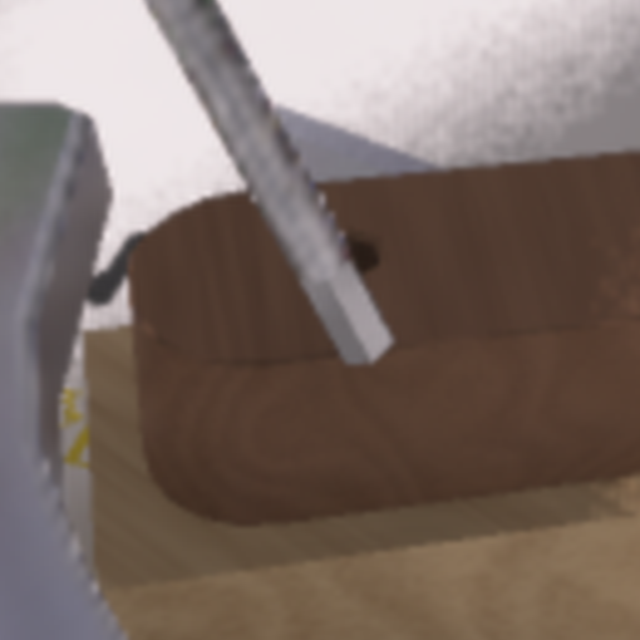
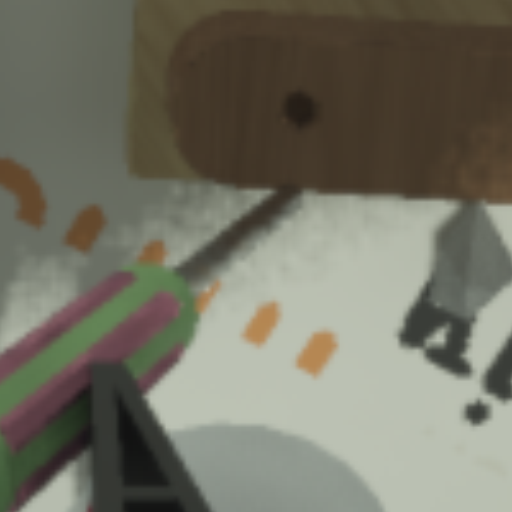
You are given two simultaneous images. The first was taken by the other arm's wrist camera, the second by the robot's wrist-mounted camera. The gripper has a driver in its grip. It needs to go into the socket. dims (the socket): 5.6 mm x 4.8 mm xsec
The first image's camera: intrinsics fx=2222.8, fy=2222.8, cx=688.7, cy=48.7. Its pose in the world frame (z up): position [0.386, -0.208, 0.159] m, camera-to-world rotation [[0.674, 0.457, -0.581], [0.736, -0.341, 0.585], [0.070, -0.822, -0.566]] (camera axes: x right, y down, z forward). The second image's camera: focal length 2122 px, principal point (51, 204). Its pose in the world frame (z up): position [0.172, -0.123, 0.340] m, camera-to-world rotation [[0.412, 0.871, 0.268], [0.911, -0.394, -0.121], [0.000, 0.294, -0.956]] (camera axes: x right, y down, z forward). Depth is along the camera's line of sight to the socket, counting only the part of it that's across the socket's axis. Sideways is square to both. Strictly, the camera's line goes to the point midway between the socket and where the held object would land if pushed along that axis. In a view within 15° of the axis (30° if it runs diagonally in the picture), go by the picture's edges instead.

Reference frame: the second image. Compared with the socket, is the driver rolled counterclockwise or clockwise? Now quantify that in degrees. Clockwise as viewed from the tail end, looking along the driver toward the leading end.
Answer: Unclear from this view: probably between 8° clockwise and 20° counterclockwise. I'd look again from closer, or from another side.
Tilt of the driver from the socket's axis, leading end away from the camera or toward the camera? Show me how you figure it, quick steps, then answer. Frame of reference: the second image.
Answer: Leading end at (291, 197)
50 mm back along its center line: (196, 274)
If it were straight, that would be at (333, 309)
The difference has a component of 74.1 px toward the camera
At about 7.26 px/mm, that's 74.1 / 7.26 = 10.2 mm
Its tail end leans asin(10.2 / 50) = 12° that way, so its leading end points away from the camera
=> away
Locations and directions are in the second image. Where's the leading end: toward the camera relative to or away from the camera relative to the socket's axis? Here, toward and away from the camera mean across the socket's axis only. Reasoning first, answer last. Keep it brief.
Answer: The second image: leading end at (291, 197), socket at (300, 110)
The first image: leading end at (368, 347), socket at (350, 252)
Let g be the gap along the axis, d the offset away from the second image's camera, and s the offset to the right in the second image
s ≈ -6.2 mm
In the second image it looks 11.4 mm out along the axis: 0.28 g + 0.96 d + 0.03 s = 11.4
In the first image it looks -7.9 mm out along the axis: 0.77 g - 0.54 d + 0.35 s = -7.9
Solving: g = 0.8 mm, d = 11.8 mm
=> away
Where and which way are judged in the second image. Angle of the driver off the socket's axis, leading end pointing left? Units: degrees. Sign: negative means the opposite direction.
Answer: -17
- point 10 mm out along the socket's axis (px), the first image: (348, 162)
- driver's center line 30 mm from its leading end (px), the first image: (220, 73)
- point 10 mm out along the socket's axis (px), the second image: (308, 127)
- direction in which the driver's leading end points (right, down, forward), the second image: [0.35, -0.20, 0.91]
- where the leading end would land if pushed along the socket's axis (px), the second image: (290, 195)
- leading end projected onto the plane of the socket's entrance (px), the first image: (368, 354)
